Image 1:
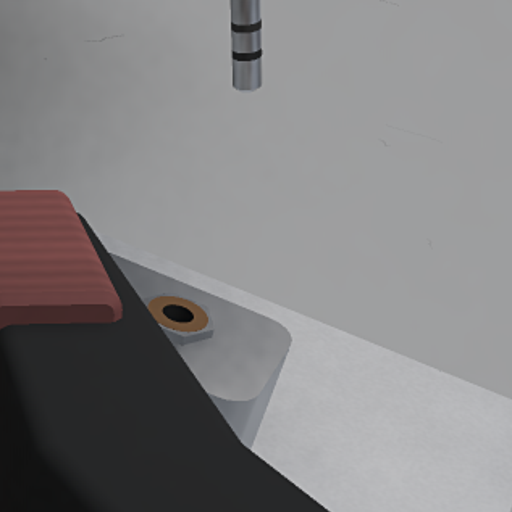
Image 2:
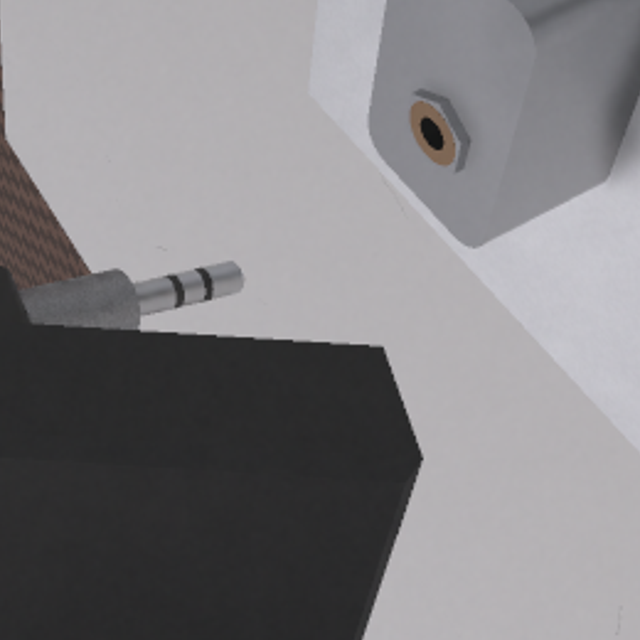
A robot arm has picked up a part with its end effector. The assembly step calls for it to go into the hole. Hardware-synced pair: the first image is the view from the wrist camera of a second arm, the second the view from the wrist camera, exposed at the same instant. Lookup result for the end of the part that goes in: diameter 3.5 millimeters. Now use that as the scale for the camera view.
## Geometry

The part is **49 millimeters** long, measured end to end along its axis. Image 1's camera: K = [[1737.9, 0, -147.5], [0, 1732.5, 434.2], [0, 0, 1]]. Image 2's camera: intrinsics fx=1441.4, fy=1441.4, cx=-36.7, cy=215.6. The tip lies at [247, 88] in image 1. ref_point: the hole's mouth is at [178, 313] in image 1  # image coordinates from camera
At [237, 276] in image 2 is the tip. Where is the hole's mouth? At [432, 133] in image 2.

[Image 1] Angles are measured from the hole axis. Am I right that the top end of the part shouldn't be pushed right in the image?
No
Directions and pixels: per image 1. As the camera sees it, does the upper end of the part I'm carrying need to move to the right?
Yes
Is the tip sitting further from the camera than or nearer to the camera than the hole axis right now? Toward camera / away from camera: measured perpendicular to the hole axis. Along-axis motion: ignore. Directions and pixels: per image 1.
Further
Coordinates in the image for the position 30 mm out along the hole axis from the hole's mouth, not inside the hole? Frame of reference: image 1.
[245, 106]
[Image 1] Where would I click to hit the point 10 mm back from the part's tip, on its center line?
[245, 9]
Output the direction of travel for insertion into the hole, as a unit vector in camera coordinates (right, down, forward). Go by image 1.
[-0.15, 0.77, 0.62]
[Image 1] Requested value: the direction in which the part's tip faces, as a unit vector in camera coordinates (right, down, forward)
[0.14, 0.83, 0.54]
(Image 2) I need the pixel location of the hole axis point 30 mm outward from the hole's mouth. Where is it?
[201, 247]
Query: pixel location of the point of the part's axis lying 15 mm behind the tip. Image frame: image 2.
[113, 305]
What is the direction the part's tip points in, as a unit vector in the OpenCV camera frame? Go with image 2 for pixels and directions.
[0.91, -0.18, 0.38]
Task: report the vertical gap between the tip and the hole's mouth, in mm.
29.5
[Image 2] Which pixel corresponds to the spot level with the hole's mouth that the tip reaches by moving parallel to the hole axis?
[469, 160]
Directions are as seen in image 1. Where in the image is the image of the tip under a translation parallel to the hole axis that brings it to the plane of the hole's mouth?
[182, 288]
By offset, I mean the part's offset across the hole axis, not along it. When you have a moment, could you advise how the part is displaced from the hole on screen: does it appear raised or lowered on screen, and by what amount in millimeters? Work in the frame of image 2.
Lowered, 4.4 mm
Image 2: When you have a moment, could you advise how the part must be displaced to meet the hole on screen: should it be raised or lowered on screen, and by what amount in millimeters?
Raised, 4.4 mm
